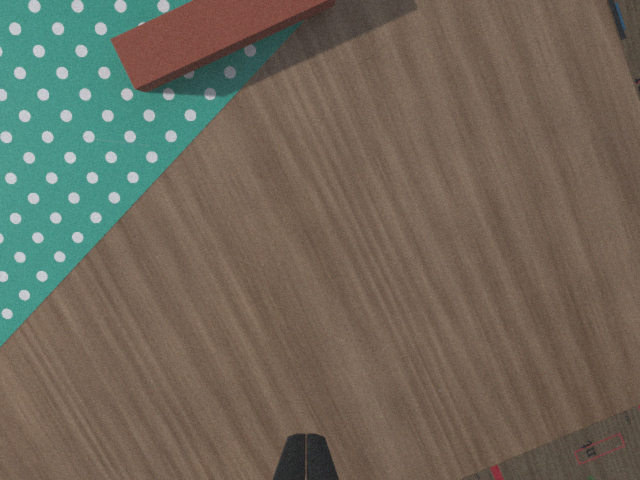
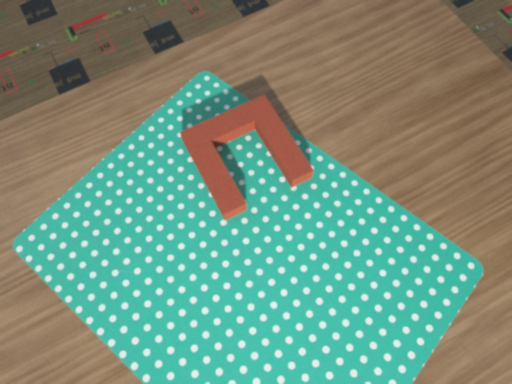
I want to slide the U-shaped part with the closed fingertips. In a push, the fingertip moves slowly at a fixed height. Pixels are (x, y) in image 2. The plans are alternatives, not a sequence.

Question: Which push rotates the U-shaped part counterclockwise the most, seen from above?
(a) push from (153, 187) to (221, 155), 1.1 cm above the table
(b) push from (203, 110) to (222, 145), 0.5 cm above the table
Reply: (b)

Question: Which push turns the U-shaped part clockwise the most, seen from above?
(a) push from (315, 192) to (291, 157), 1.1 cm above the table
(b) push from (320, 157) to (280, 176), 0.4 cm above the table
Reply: (b)

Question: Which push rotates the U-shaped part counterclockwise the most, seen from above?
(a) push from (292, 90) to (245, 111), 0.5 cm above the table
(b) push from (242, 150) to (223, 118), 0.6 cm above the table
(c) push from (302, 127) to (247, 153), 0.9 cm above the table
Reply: (a)

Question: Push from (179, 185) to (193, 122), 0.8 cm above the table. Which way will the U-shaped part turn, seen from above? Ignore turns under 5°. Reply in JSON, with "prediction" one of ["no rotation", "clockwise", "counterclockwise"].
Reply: {"prediction": "clockwise"}

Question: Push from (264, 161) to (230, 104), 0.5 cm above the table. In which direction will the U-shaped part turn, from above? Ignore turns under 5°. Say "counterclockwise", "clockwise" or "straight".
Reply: counterclockwise

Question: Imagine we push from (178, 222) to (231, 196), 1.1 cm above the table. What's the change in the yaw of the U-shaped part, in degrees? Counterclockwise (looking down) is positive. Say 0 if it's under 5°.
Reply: 9

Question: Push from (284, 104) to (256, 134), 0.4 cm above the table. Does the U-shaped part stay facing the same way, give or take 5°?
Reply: Yes.

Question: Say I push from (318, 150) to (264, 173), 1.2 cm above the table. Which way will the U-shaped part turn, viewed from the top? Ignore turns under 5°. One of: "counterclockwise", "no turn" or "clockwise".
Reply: clockwise

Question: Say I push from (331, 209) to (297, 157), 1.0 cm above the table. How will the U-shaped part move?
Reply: It slides, and turns counterclockwise by about 10° (seen from above).
